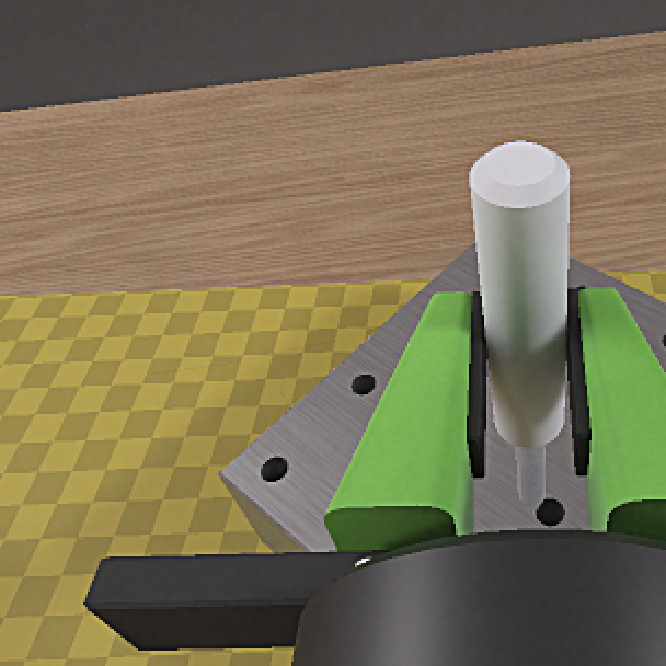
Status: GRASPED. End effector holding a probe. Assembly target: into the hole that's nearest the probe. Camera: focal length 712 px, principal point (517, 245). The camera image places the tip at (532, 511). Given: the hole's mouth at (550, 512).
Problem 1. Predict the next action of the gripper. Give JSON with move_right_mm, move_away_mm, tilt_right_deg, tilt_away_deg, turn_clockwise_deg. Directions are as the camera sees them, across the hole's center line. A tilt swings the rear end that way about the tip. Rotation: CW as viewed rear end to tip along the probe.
{"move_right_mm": 4.1, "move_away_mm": 2.8, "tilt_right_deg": 0, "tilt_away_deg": 0, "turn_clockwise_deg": 0}

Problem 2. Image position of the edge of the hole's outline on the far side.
(549, 498)

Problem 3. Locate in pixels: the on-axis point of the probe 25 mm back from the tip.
(530, 456)

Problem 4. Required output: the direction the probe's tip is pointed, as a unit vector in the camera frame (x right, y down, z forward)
[0.03, 0.72, 0.70]

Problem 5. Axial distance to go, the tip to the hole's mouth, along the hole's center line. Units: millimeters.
6.2 mm

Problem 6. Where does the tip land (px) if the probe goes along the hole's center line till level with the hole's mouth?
(533, 523)
